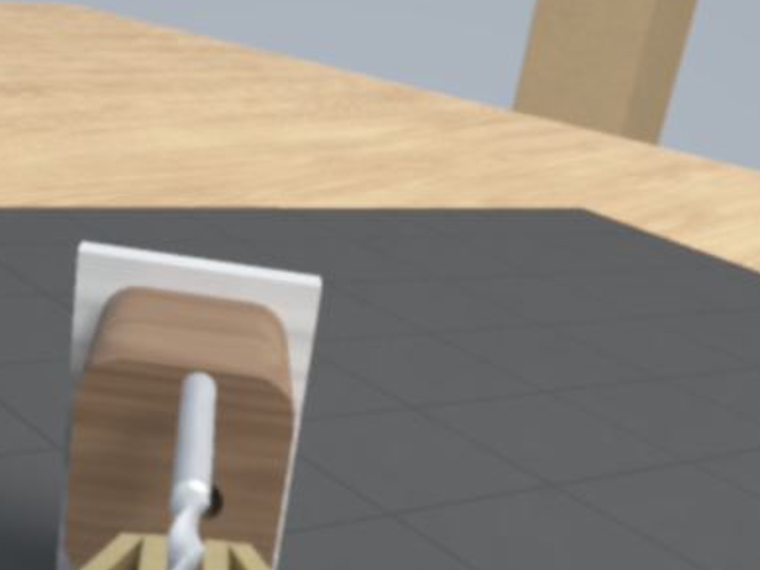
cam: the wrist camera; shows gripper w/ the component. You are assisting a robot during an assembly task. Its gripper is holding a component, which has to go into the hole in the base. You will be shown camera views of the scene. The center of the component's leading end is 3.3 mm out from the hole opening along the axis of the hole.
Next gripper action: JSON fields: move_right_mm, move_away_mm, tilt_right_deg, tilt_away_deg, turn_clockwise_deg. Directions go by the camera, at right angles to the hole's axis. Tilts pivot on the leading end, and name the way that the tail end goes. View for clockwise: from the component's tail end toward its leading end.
{"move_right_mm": 1.2, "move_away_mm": 13.7, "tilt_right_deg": 0, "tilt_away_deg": -3, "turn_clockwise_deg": 0}
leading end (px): (198,387)
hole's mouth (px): (201,501)
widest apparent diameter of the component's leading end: 34 px
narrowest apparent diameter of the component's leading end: 31 px
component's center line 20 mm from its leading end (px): (191,476)
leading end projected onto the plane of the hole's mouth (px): (199,376)
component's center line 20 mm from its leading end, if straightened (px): (192,463)
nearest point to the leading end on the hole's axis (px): (201,514)
